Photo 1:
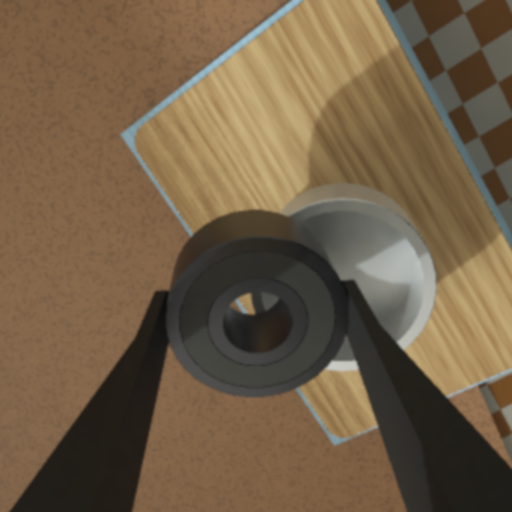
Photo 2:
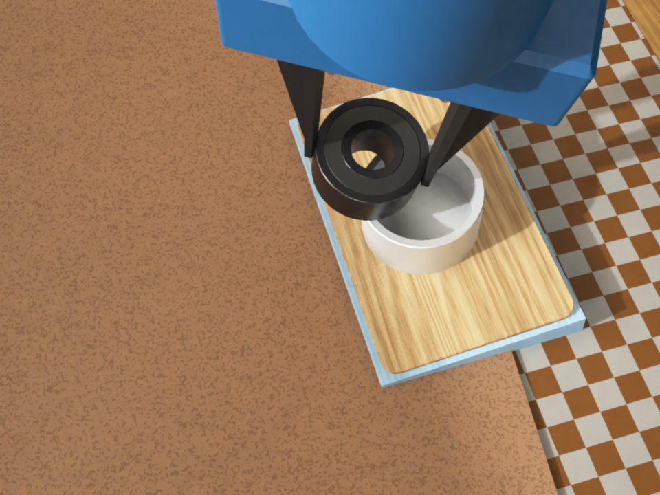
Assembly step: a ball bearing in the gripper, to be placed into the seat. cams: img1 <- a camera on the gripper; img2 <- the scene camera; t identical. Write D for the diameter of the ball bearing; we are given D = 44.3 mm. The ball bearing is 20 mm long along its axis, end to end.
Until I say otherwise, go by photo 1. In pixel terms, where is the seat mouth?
(340, 290)
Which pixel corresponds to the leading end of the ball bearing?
(252, 287)
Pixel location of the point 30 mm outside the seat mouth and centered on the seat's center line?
(341, 336)
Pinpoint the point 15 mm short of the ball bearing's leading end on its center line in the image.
(256, 313)
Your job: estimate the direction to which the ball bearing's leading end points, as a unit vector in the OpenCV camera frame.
[-0.04, -0.43, 0.90]
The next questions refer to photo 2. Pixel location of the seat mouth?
(421, 191)
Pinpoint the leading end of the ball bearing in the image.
(365, 169)
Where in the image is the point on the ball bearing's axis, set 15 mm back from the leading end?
(370, 154)
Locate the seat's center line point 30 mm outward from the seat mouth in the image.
(423, 151)
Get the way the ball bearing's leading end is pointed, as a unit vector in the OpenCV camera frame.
[-0.10, 0.28, 0.95]
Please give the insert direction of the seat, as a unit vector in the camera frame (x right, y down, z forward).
[0.08, 0.42, 0.90]
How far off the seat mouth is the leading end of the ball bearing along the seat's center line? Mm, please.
5.3 mm
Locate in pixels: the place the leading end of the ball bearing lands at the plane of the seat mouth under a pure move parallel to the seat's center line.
(365, 175)
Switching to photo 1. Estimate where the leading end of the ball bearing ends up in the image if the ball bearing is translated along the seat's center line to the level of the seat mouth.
(255, 280)
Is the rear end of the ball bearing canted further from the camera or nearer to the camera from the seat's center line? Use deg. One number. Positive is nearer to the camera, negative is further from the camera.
-3.4
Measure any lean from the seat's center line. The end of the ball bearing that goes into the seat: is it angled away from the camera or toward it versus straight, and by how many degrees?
Toward the camera, 3.4°
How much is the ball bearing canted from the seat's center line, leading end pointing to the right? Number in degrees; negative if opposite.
-13.2
